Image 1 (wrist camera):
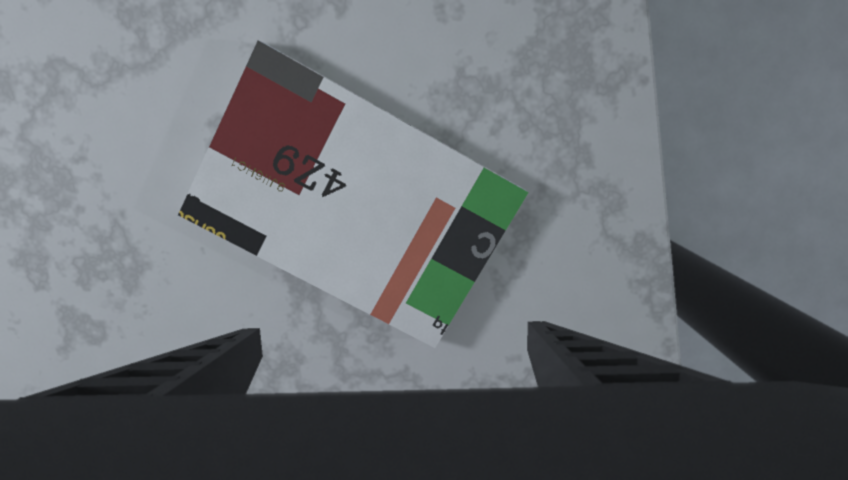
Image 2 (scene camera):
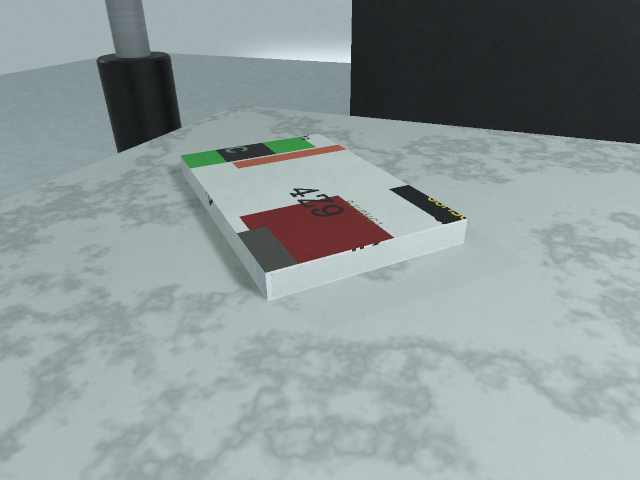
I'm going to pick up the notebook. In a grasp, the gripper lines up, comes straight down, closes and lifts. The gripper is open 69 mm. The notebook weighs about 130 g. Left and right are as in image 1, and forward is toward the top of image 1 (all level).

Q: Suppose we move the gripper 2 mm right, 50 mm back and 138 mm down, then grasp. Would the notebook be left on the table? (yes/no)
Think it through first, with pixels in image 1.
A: Open fingertips: (347, 322) and (480, 319)
Their height above the table: 4 mm
Way in: clear.
The fingers overlap it by 8 mm from their tips.
They meet a corner or a slope.
That's too steep for friction to hold.
Answer: yes

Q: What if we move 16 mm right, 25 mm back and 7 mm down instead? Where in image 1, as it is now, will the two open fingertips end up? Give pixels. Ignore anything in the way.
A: (330, 415) and (575, 409)

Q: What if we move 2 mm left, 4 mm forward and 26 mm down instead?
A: (279, 294) and (505, 288)

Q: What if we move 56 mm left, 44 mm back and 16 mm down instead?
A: (103, 455) and (328, 450)
